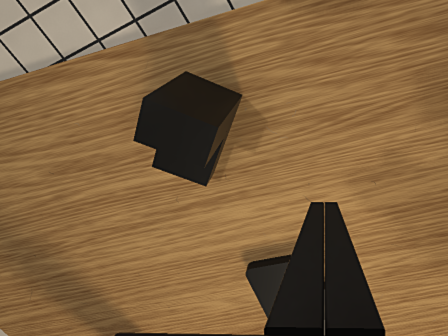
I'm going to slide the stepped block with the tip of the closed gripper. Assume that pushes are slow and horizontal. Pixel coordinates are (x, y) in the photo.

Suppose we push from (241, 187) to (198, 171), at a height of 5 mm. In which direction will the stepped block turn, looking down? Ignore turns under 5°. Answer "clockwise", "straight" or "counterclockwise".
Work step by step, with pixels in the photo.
In the photo, it goes mostly left.
The center of mass is at (193, 126). Projected to the push's height, it's at (202, 117).
The push's line passes below the center of mass.
Pushing left, below the center of mass, turns it clockwise.
Answer: clockwise
